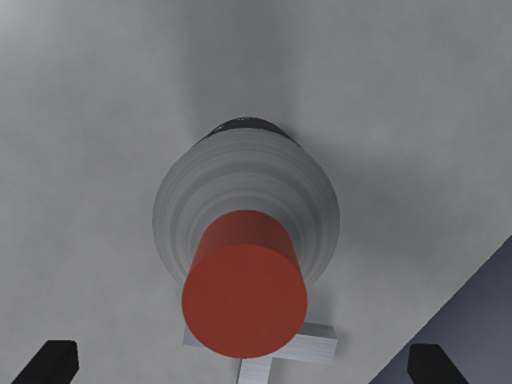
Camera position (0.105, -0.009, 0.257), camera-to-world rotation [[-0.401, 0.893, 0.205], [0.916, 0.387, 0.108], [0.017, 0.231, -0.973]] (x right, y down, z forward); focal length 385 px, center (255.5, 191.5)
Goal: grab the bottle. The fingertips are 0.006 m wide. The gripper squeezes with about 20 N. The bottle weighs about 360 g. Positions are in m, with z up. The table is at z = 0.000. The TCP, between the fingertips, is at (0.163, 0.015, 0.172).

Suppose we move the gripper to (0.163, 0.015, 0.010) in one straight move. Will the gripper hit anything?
Yes.

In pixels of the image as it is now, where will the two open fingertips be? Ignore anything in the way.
(184, 197) and (310, 199)

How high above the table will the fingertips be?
0.010 m

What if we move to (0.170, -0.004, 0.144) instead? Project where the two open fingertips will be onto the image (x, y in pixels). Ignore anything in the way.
(53, 298) and (312, 301)

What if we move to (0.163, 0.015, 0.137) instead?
(123, 288) and (366, 291)
